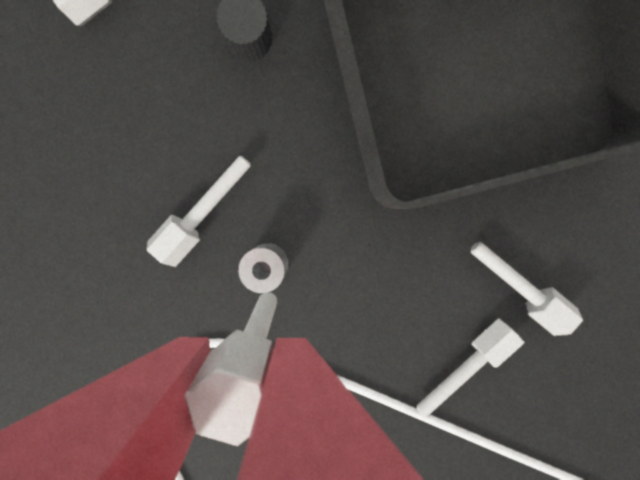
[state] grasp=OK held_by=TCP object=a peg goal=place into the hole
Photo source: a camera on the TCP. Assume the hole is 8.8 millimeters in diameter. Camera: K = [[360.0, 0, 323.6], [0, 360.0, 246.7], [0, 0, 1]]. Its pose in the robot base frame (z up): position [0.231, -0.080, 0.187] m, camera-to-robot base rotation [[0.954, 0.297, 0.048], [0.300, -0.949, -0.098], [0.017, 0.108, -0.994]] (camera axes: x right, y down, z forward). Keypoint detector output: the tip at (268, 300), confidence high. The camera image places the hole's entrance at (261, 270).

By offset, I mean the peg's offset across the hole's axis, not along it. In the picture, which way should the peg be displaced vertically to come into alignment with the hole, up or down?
Up
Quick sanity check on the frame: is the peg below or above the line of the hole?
Below
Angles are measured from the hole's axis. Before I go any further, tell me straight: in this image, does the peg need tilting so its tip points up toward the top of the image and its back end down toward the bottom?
No
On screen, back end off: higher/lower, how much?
Lower, 6°
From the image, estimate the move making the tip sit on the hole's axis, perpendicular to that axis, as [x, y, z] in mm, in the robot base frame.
[-8.7, 3.3, 0.0]
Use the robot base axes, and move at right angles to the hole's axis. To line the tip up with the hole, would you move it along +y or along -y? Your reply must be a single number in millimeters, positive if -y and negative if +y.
-3.3
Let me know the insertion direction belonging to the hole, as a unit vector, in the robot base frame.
[0.00, 0.00, -1.00]
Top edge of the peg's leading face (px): (267, 293)
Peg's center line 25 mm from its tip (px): (257, 328)
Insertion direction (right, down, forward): [-0.02, -0.11, 0.99]
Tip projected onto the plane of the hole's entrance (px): (277, 283)
